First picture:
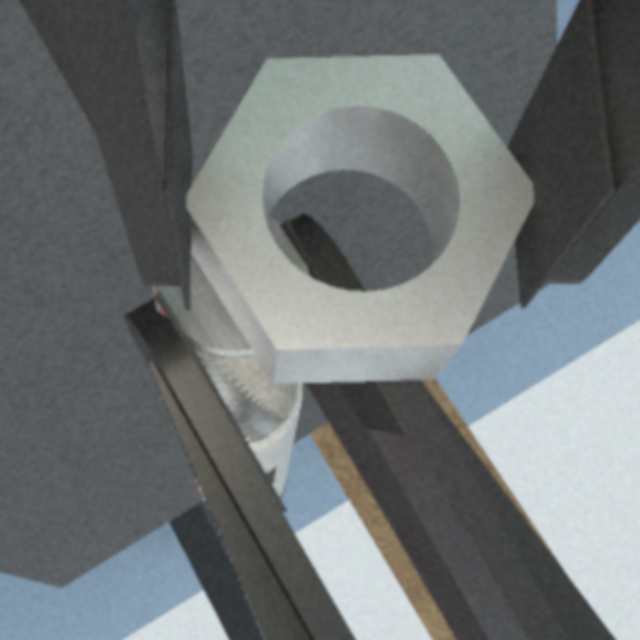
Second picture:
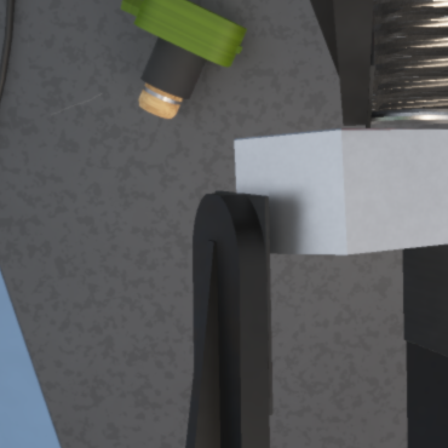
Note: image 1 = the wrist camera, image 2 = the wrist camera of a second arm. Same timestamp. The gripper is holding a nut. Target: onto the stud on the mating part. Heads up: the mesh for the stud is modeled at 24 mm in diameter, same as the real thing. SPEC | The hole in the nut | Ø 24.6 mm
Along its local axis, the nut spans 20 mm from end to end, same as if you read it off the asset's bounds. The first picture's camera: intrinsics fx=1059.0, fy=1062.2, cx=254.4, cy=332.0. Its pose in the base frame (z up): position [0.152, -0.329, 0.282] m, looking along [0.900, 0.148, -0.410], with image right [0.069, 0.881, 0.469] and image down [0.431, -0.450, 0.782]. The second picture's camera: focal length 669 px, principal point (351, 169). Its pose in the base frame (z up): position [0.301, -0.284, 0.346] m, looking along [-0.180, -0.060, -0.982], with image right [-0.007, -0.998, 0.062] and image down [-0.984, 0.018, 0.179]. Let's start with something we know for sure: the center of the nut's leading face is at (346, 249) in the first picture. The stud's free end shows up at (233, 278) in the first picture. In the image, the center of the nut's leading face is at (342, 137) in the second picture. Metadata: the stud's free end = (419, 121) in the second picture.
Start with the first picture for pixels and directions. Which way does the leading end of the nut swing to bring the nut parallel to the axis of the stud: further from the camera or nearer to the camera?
nearer
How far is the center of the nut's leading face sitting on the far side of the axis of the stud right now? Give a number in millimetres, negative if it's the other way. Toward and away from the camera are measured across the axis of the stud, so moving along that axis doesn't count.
+5
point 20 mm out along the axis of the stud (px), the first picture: (231, 223)
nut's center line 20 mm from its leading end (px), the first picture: (360, 197)
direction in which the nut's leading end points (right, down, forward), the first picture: [0.00, 0.25, 0.97]
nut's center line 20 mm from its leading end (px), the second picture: (347, 240)
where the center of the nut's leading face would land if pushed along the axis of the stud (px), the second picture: (342, 121)
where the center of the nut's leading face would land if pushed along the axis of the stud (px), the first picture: (344, 257)
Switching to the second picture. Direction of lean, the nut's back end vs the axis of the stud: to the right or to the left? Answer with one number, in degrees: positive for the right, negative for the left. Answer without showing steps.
+2
